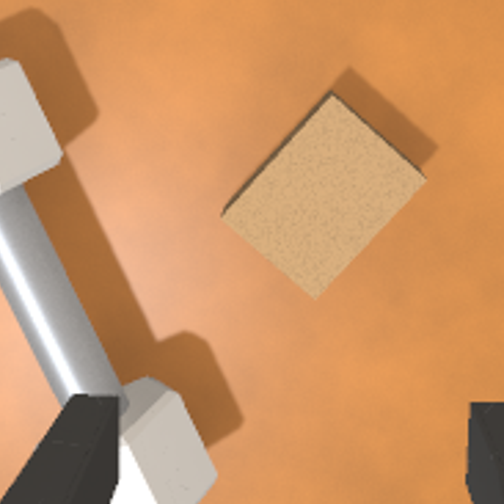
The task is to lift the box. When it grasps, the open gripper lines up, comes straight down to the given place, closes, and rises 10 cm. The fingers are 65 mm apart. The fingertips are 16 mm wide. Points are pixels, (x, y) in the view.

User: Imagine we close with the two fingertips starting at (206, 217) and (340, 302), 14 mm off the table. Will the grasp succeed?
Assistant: Yes
